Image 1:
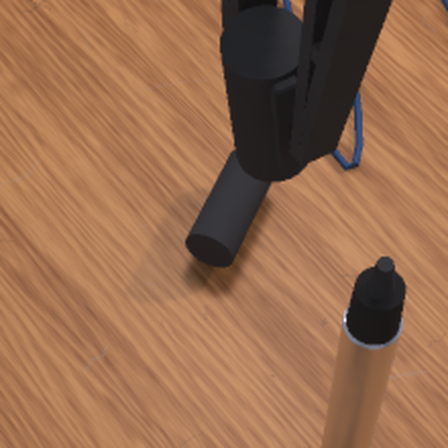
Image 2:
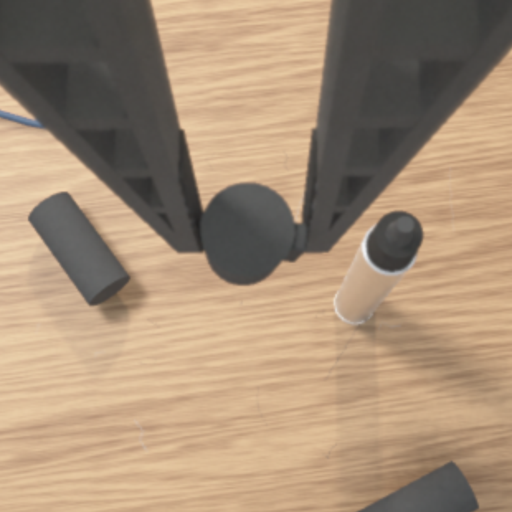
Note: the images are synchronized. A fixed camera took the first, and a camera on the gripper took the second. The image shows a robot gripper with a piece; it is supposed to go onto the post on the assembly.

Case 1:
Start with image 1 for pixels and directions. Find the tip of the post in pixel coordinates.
(385, 263)
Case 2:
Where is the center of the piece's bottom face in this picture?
(274, 149)
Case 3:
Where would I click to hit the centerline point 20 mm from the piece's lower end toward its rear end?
(268, 92)
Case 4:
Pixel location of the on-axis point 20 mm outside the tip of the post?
(398, 204)
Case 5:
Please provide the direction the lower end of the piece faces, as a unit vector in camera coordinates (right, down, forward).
[0.07, 0.34, 0.94]
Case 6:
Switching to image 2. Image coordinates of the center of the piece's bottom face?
(243, 247)
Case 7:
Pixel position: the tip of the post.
(405, 224)
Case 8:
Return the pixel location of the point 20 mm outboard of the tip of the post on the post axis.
(421, 199)
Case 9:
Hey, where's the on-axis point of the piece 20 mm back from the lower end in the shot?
(245, 237)
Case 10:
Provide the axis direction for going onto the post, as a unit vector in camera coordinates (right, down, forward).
[0.00, 0.23, 0.97]
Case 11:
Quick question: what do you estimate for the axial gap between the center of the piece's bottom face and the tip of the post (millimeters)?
2.0 mm
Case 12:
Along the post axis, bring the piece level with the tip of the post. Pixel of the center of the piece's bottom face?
(243, 249)
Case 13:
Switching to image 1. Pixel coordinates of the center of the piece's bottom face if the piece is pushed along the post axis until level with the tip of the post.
(273, 155)
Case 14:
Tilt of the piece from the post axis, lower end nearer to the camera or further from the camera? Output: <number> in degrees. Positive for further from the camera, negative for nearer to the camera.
+6
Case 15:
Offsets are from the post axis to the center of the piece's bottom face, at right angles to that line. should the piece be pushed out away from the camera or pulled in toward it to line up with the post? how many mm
pulled in toward the camera, 23.1 mm
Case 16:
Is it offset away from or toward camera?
Away
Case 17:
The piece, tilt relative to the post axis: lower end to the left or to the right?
right
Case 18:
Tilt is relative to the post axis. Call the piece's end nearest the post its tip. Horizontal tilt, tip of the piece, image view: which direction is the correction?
Left
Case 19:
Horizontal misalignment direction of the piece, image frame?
left
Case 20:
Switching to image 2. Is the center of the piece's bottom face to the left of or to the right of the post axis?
left
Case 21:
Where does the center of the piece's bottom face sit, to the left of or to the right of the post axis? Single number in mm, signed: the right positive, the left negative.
-33.7
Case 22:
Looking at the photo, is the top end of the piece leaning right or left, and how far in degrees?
Right, 3°
